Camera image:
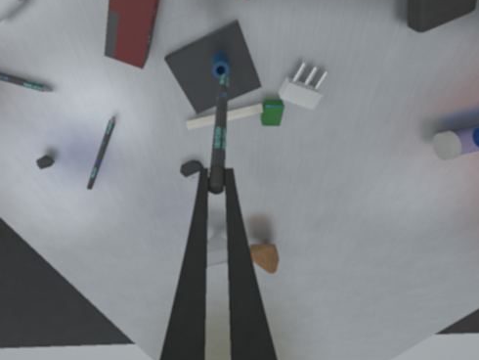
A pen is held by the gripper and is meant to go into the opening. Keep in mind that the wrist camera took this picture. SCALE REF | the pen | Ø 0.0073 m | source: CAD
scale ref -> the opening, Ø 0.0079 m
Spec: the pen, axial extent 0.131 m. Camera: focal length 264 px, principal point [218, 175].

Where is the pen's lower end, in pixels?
[224, 74]
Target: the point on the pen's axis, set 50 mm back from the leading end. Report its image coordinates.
[222, 103]
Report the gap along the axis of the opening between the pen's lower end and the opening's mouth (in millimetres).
8.1 mm
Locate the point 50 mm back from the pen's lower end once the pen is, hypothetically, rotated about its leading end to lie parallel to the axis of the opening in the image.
[226, 106]
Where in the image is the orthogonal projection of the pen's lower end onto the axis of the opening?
[220, 74]
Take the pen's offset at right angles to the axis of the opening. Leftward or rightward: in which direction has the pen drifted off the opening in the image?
Rightward
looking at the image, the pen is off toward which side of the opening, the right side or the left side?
the right side
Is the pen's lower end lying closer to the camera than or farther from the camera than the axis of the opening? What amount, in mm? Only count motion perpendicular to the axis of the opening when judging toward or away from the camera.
0.0 mm
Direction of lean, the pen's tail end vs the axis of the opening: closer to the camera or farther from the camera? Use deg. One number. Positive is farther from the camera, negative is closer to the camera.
-3
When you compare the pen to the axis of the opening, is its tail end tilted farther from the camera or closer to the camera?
closer
